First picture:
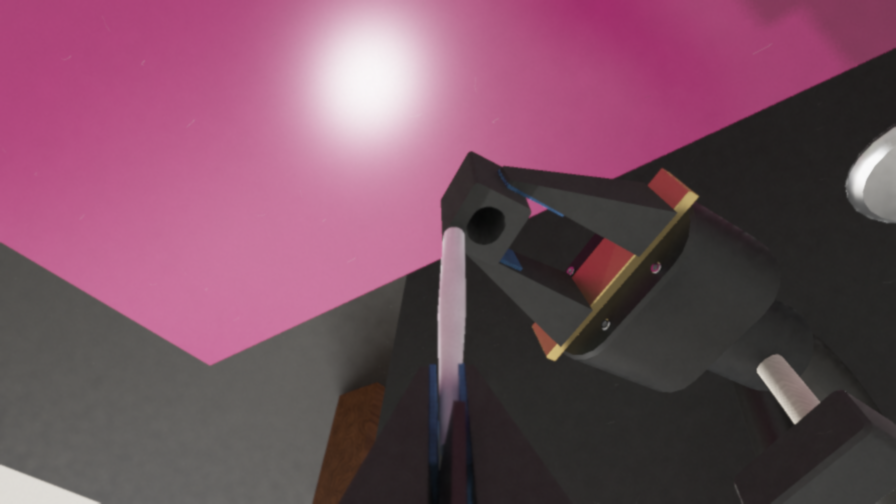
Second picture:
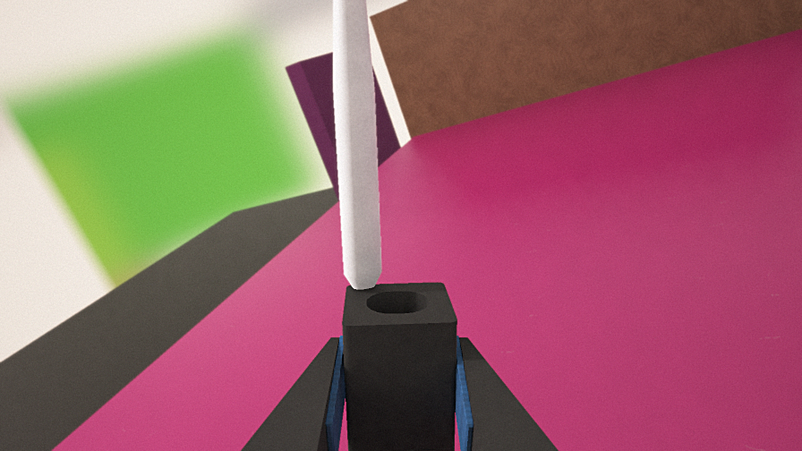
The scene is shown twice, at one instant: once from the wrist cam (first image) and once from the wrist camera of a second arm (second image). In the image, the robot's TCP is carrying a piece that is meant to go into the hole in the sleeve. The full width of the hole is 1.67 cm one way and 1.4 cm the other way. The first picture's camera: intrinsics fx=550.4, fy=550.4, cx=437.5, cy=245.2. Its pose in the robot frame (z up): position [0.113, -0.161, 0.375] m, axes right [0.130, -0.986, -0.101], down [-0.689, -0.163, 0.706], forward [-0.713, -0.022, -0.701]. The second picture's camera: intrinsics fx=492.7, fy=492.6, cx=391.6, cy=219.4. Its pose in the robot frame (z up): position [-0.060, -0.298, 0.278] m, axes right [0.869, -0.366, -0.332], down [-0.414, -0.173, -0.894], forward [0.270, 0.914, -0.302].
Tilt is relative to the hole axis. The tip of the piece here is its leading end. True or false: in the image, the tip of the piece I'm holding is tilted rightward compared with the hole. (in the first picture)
True

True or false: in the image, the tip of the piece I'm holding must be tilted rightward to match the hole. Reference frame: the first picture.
False

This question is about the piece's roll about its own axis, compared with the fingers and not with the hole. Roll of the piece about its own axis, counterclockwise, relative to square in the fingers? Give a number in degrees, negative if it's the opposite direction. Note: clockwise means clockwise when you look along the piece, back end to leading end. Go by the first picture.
-10

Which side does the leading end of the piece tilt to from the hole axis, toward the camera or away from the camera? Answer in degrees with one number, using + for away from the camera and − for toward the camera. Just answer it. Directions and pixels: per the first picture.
1

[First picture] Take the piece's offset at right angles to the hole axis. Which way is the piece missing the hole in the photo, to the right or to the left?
It's missing it to the left.

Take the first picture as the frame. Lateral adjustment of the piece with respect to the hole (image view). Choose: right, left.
Right

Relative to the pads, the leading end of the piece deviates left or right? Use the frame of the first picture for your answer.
Right

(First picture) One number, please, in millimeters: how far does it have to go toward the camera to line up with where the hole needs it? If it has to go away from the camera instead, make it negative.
+1.5 mm

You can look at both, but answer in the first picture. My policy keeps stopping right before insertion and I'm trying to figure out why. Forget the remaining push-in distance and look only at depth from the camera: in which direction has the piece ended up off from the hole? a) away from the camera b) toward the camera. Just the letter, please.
a

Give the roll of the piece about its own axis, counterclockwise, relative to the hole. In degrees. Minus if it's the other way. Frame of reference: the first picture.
20

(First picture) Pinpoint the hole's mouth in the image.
[486, 226]

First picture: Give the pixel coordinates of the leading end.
[453, 235]

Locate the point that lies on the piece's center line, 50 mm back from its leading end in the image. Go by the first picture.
[452, 306]

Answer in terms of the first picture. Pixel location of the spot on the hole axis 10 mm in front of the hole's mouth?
[488, 237]

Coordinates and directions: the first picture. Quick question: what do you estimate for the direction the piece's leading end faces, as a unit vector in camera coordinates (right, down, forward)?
[0.04, -0.46, 0.89]

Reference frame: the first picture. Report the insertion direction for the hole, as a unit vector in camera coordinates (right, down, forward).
[-0.01, -0.46, 0.89]

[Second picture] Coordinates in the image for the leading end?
[363, 286]

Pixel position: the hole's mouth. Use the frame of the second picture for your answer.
[397, 301]

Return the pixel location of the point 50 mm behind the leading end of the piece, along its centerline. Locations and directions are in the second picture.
[354, 104]

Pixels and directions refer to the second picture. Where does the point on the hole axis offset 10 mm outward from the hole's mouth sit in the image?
[397, 266]

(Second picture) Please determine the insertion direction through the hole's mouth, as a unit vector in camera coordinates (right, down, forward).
[0.02, 0.96, 0.26]

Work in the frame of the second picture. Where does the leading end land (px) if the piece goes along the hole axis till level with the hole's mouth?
[363, 288]

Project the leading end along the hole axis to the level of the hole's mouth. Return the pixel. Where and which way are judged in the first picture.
[453, 234]
